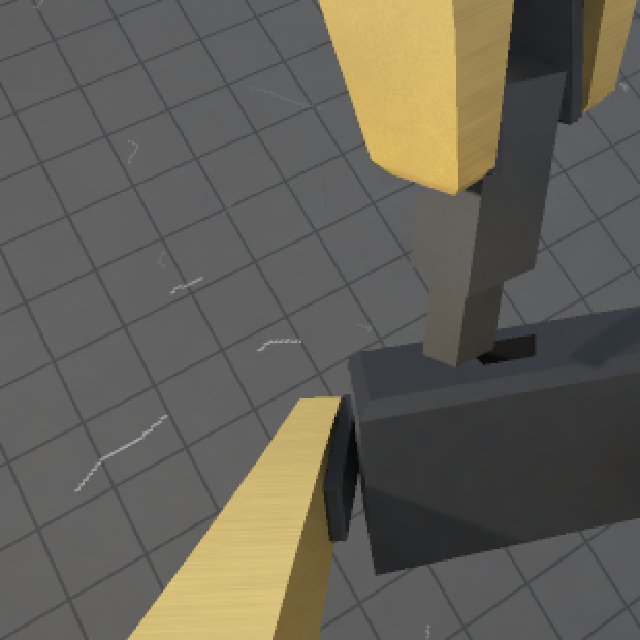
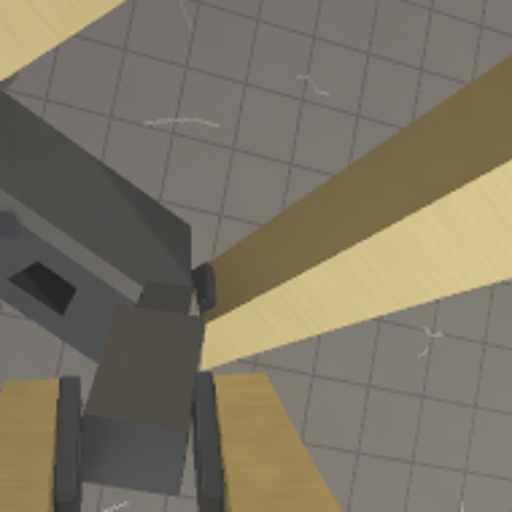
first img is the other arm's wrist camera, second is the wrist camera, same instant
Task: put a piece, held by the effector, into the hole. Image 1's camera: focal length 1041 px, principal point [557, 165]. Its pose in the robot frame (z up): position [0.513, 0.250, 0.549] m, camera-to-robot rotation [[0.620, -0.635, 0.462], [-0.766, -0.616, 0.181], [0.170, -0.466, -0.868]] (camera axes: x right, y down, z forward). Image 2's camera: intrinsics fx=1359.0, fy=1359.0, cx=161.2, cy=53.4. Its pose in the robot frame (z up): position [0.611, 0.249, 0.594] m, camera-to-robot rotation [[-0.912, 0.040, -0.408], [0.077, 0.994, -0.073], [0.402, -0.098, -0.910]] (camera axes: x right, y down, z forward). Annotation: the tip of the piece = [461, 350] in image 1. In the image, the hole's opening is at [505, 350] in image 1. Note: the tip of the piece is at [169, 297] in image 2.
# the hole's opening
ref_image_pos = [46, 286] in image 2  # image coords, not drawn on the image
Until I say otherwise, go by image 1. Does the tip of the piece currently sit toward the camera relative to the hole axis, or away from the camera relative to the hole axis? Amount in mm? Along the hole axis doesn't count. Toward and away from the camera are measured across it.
toward, 16.5 mm
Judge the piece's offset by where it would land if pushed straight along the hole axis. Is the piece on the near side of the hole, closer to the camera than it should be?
Yes
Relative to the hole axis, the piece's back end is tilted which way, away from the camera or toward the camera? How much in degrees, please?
away, 1°
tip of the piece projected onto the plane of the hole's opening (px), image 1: [466, 436]
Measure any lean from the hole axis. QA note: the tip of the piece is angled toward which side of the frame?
Left
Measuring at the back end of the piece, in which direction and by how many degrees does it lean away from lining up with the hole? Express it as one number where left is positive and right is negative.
-9°
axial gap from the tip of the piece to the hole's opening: 11.1 mm
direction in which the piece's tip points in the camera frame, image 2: [0.12, -0.33, 0.94]
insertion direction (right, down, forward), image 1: [0.01, 0.92, 0.40]
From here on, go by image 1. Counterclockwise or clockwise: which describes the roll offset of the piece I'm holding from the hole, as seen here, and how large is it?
Counterclockwise, 35°.
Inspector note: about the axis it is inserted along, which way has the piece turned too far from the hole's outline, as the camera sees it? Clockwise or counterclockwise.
counterclockwise
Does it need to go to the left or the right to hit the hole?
right
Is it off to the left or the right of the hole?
left
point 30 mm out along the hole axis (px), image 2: [22, 448]
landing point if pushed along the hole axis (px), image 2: [169, 245]
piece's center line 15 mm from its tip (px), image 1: [479, 223]
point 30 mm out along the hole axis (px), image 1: [496, 125]
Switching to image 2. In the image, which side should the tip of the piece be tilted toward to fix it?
Left
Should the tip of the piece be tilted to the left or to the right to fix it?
The tip should be tilted to the left.
